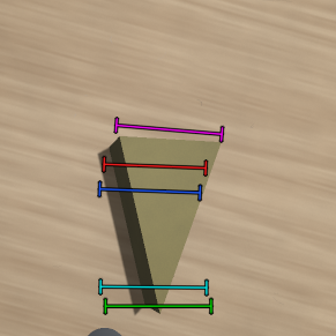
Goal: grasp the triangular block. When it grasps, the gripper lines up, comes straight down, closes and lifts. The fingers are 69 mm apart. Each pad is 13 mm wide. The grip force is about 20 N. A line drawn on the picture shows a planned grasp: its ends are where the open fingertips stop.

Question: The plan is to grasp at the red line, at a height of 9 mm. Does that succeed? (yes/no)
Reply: yes
